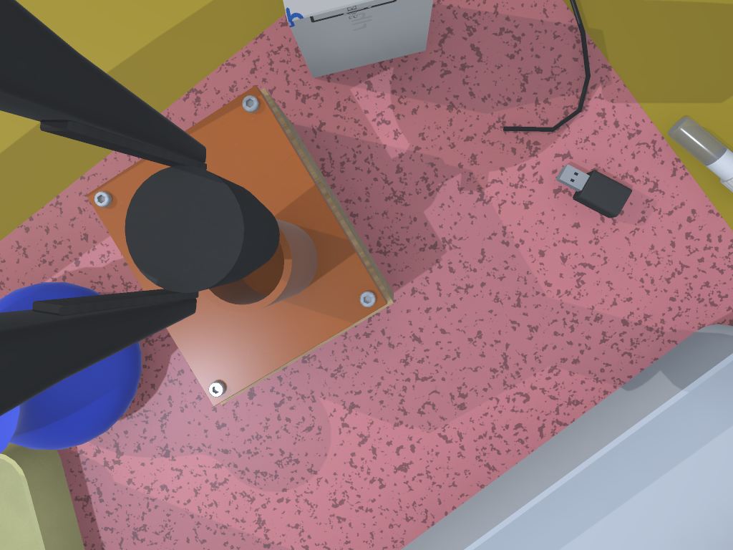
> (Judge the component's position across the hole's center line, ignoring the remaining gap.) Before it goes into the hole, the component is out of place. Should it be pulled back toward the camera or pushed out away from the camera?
Pushed out
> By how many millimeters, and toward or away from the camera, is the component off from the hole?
3 mm toward the camera.
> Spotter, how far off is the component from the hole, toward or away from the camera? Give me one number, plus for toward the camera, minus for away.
+3 mm
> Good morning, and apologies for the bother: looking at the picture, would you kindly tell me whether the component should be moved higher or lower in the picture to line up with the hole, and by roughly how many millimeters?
Lower, by 8 mm
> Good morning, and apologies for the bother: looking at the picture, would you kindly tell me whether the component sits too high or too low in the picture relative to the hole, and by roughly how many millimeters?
Too high, by 8 mm
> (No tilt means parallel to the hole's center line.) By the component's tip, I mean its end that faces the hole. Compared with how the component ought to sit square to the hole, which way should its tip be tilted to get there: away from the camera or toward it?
Away from the camera
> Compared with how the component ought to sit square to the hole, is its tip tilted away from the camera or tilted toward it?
Toward it
